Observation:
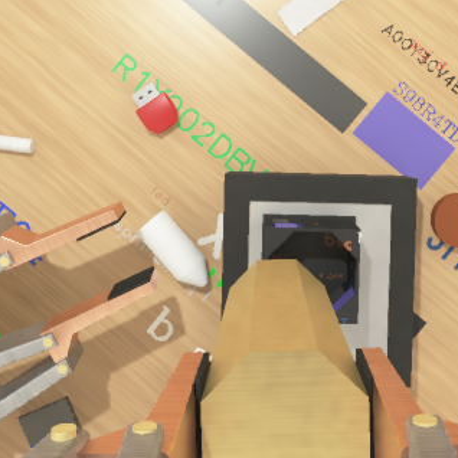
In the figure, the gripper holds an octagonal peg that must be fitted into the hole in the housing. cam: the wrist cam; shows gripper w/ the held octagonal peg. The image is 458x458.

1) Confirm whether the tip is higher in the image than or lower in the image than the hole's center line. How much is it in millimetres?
4.9 mm lower
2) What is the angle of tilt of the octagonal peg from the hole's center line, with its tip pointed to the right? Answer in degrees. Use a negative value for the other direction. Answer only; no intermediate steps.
-1
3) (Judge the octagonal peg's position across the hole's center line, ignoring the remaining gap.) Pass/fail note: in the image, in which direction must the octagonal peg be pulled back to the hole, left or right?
Right
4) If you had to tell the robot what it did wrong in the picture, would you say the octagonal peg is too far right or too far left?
I'd say it's too far left.
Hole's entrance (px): [311, 275]
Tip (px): [277, 306]
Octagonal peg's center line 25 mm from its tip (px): [278, 322]
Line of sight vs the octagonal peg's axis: 14°
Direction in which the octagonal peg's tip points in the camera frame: [-0.01, -0.03, 1.00]
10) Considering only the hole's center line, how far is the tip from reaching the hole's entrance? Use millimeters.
Can't tell exactly when looking along the axis: probably 14 to 47 mm. A look from the side would settle it.
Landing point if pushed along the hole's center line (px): [277, 286]
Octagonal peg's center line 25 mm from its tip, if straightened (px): [277, 322]
